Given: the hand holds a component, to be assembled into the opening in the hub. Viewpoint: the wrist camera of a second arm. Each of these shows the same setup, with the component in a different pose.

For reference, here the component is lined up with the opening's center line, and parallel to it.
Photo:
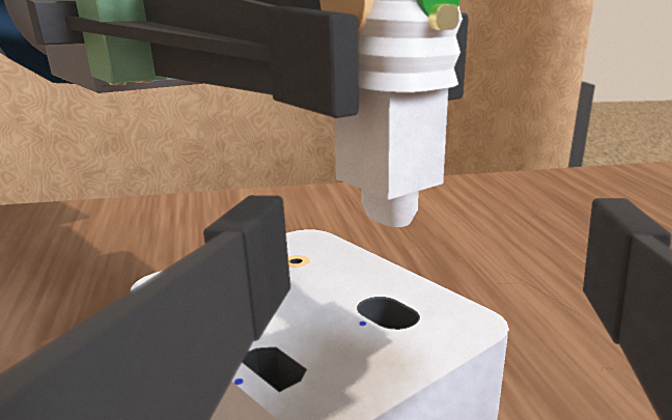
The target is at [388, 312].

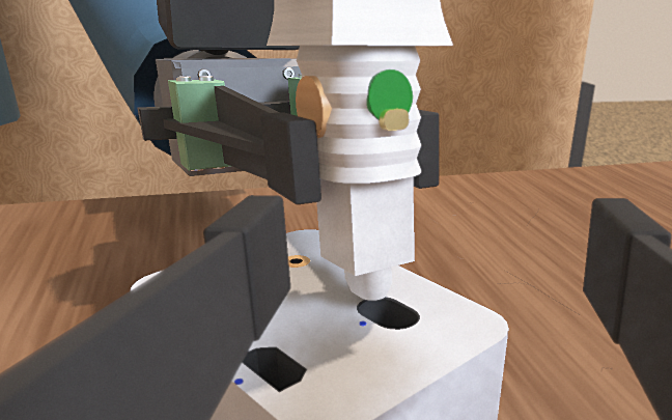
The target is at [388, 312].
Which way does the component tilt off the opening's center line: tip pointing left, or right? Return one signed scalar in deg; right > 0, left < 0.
2
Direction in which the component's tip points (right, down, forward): [0.00, 0.93, 0.37]

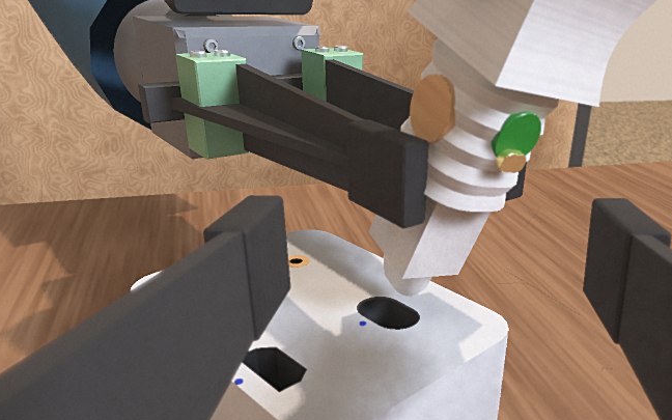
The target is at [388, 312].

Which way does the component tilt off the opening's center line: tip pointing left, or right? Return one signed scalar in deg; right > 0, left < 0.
-19
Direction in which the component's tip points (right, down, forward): [-0.38, 0.75, 0.54]

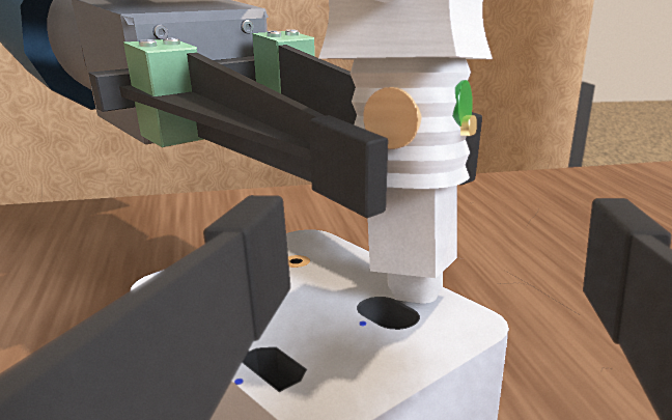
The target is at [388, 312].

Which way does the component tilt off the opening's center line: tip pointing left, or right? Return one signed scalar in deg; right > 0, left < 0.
3
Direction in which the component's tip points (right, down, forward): [0.01, 0.94, 0.33]

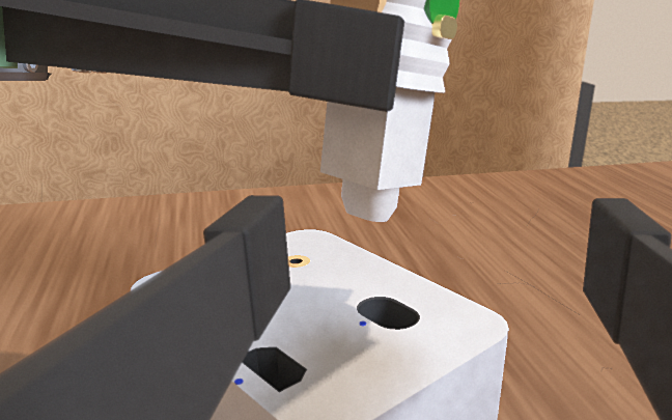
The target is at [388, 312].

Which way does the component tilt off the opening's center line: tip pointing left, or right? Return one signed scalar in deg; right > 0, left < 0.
-7
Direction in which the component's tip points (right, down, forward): [-0.16, 0.93, 0.33]

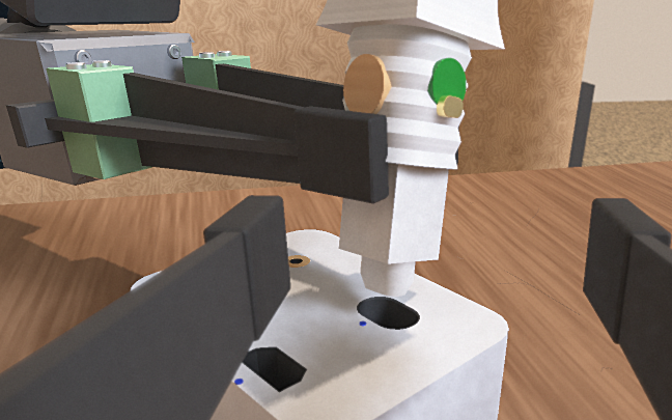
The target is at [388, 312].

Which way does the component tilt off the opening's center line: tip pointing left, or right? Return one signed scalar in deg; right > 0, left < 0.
-5
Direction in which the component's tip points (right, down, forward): [-0.12, 0.97, 0.21]

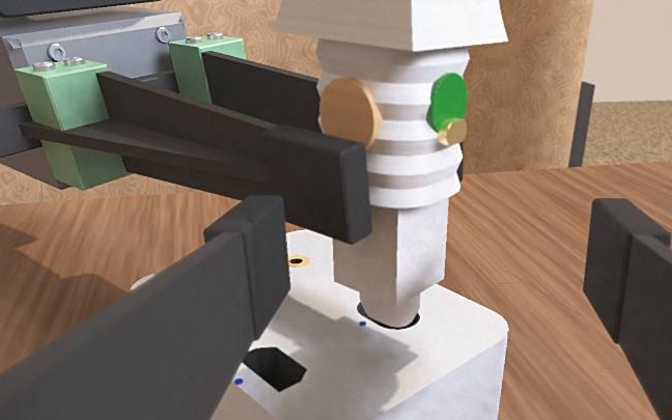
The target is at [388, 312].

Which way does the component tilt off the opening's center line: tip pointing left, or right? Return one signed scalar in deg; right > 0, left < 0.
0
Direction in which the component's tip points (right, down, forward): [-0.05, 0.89, 0.46]

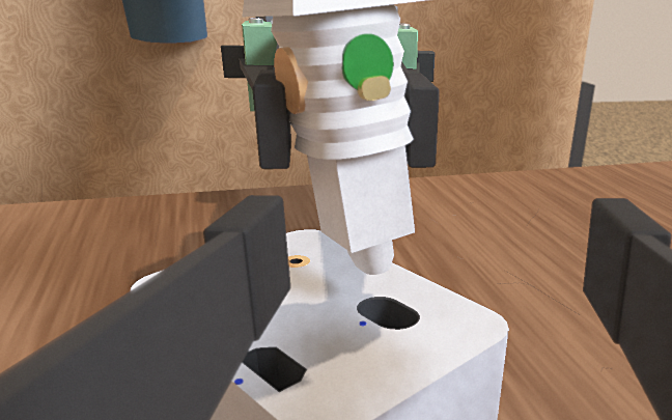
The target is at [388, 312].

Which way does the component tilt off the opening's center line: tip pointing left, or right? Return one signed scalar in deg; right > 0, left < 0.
8
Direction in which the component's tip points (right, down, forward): [0.09, 0.89, 0.45]
